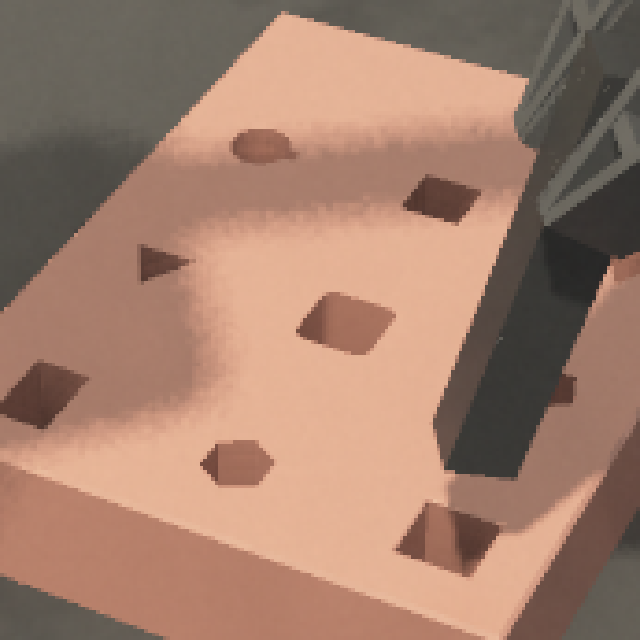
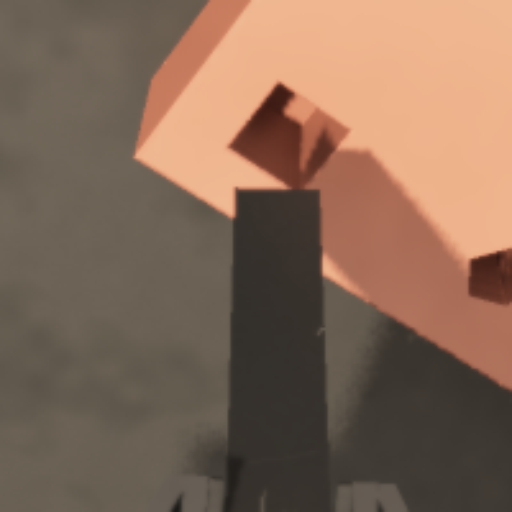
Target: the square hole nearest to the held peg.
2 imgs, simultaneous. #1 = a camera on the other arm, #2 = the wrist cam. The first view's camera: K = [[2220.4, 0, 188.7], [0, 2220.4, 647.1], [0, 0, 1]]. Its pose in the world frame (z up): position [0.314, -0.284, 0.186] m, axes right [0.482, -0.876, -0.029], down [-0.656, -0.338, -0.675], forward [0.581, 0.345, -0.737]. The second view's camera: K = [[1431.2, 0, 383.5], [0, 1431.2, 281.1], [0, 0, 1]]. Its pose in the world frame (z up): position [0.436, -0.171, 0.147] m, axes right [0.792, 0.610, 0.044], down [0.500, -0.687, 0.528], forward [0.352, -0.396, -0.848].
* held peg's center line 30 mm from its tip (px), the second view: (276, 492)
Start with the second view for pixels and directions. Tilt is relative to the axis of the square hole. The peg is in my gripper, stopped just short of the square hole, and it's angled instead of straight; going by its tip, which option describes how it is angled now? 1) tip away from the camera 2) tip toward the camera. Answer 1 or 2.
2
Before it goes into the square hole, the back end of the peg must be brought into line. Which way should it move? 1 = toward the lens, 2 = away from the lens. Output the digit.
1
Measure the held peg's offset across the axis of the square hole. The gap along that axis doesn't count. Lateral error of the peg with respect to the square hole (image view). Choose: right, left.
Left
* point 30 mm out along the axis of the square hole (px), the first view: (466, 314)
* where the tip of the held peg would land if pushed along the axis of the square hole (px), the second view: (278, 154)
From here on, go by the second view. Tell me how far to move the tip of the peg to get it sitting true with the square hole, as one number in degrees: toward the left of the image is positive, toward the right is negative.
-2°
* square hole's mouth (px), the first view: (448, 537)
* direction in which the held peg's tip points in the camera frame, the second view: [-0.05, -0.73, 0.68]
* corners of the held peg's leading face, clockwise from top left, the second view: (234, 187), (320, 189), (315, 249), (233, 247)
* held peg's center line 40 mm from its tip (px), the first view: (614, 111)
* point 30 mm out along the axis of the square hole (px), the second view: (284, 305)
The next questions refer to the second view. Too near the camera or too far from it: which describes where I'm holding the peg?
Too far from it.
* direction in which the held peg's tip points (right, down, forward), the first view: [-0.23, 0.69, 0.68]
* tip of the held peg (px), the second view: (275, 219)
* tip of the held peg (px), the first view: (473, 450)
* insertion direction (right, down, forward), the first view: [0.03, 0.68, 0.74]
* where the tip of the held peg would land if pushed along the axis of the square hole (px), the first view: (465, 542)
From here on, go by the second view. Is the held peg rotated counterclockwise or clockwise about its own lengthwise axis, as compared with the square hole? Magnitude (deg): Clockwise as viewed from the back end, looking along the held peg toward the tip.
counterclockwise, 33 degrees
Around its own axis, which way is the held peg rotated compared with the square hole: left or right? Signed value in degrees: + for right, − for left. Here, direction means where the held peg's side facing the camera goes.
-33
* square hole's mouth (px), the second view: (289, 140)
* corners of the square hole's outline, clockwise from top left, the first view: (428, 499), (503, 524), (469, 576), (394, 549)
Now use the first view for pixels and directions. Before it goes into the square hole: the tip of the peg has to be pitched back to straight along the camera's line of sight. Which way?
Away from the lens
